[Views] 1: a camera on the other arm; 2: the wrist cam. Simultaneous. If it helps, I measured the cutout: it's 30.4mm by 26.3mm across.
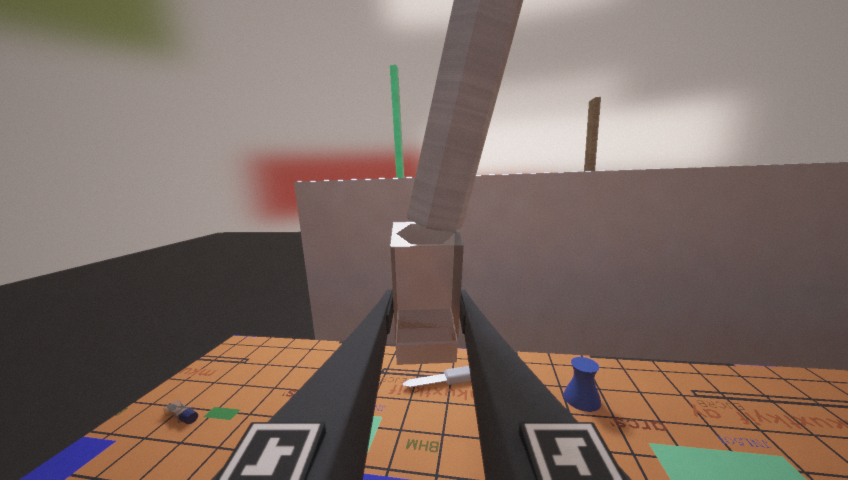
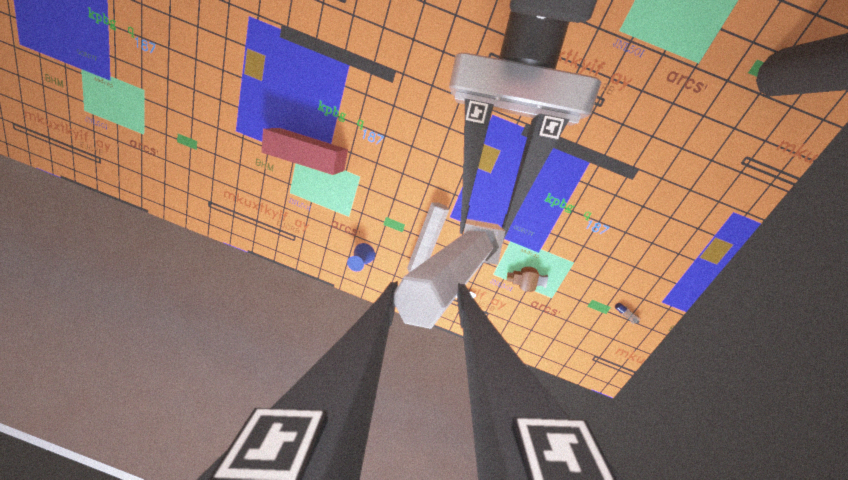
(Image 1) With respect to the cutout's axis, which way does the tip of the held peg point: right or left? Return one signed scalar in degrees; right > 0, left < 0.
-12.7
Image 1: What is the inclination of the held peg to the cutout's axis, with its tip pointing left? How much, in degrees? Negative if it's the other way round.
12.7
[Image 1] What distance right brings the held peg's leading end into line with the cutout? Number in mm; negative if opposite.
-4.4
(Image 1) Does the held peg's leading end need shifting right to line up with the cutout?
no
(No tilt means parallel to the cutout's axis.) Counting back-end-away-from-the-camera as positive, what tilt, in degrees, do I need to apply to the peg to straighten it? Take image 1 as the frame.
-9.0 degrees
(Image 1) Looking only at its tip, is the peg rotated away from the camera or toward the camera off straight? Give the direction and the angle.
Toward the camera, 9.0°
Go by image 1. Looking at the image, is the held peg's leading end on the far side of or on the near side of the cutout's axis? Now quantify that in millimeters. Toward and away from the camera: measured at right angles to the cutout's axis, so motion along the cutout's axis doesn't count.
1.3 mm to the far side
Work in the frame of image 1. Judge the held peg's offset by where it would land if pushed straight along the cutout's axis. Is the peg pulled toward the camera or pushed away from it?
pushed
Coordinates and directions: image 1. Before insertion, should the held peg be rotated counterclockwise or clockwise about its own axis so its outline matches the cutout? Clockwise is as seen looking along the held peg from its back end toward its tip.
clockwise
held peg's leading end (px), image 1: (434, 224)
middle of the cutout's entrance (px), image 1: (425, 232)
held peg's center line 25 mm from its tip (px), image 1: (446, 175)
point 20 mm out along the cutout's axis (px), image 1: (425, 194)
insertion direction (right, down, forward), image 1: [-0.01, 0.90, 0.43]
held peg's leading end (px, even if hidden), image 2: (476, 245)
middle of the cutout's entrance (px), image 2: (481, 244)
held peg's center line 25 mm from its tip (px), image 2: (468, 252)
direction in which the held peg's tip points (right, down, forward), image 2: [0.38, -0.22, 0.90]
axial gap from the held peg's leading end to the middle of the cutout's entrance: 4.2 mm
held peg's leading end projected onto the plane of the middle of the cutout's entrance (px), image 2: (476, 244)
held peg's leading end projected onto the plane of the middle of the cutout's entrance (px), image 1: (434, 231)
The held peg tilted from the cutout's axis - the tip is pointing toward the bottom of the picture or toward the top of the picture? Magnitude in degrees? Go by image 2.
5.6 deg up
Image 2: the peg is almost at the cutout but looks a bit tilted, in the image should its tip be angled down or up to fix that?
its tip should be angled down.
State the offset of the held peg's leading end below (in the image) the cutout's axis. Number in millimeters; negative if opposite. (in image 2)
0.3
